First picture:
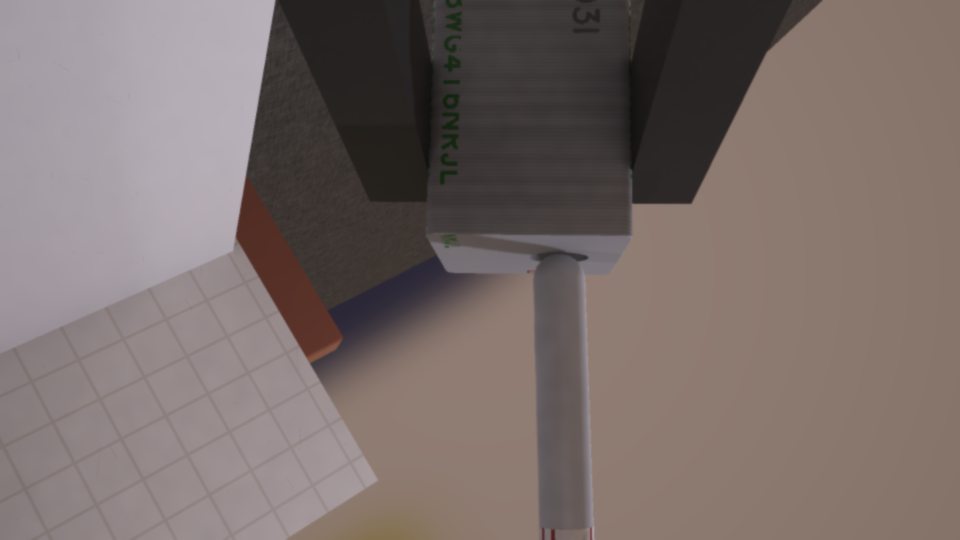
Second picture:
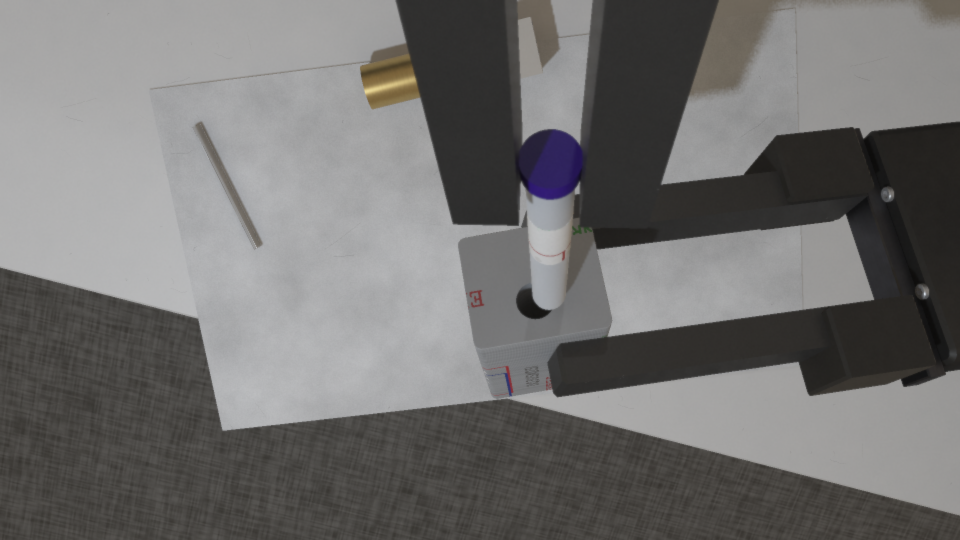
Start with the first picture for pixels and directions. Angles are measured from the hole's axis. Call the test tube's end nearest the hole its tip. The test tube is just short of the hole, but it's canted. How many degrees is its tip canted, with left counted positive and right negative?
+2°
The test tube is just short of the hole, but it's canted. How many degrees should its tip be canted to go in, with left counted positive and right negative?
-2°
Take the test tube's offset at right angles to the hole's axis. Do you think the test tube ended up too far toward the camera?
Yes
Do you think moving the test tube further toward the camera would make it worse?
Yes
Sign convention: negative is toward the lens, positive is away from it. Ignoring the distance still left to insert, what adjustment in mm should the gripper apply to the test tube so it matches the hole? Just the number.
4.1
